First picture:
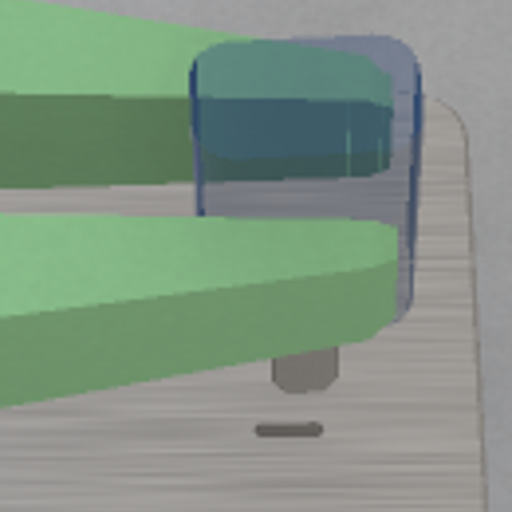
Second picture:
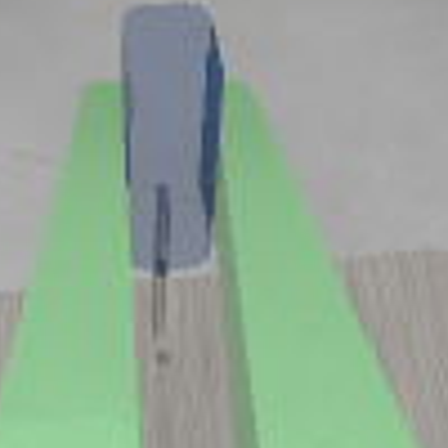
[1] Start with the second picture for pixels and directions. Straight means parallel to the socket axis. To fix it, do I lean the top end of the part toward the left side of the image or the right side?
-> Left side
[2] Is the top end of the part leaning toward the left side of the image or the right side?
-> Right side
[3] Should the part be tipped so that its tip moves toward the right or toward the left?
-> Its tip should move toward the right.
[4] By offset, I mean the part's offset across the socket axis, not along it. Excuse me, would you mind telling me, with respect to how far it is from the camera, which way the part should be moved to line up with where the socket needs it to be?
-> Nearer the camera
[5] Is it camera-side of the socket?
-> No.
